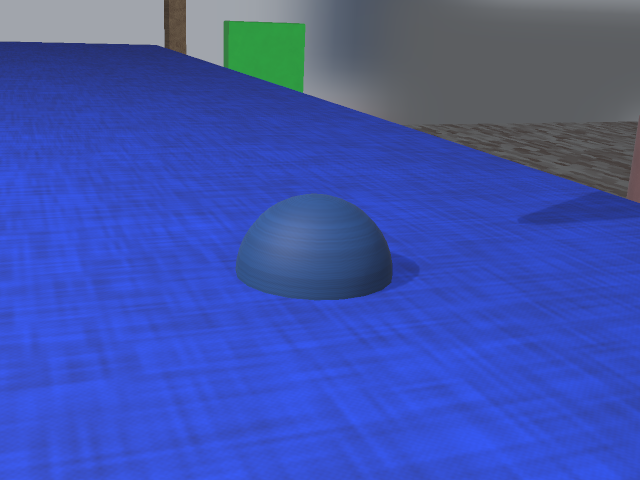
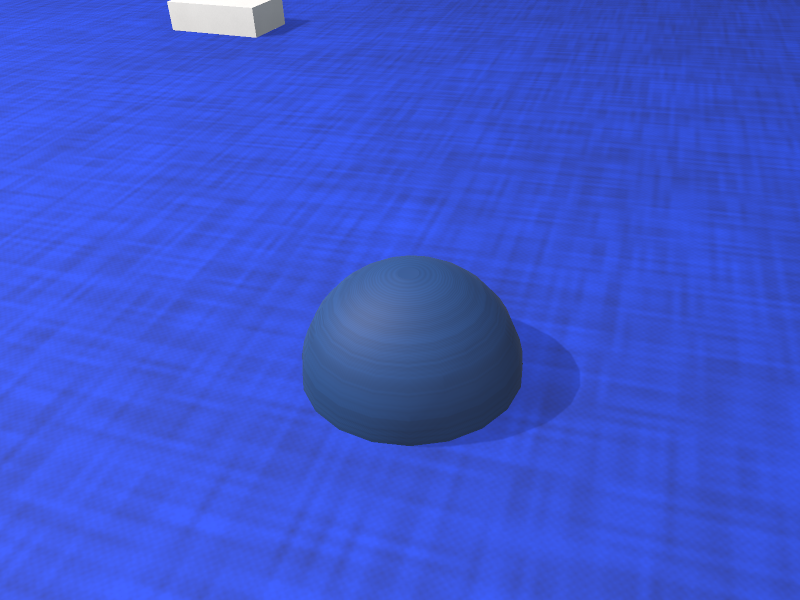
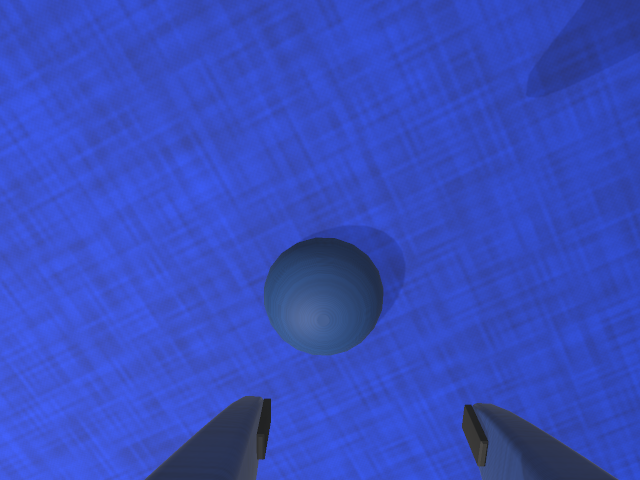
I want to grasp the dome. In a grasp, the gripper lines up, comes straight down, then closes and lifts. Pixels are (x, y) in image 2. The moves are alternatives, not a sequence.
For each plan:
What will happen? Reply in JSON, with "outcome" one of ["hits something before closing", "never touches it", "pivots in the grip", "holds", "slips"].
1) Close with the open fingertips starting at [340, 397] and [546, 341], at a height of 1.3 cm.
{"outcome": "slips"}
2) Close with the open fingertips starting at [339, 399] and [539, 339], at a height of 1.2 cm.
{"outcome": "slips"}
